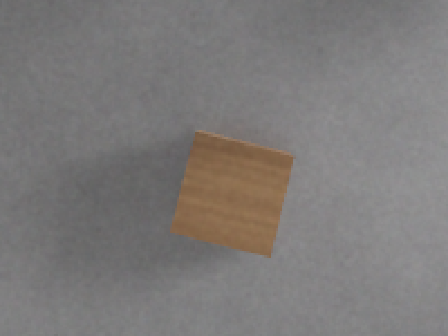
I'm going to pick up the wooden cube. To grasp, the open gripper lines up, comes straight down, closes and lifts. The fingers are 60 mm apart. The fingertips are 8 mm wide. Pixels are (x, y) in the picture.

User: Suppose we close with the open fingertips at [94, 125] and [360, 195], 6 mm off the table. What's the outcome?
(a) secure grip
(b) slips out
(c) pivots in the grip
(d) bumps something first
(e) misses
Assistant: a
